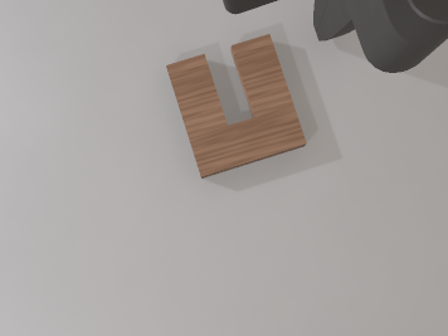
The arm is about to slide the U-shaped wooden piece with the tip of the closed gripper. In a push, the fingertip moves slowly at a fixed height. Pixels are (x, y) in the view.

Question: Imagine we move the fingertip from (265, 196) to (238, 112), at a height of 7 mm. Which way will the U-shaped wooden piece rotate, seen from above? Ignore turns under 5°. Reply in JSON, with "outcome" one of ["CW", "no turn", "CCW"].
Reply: {"outcome": "no turn"}
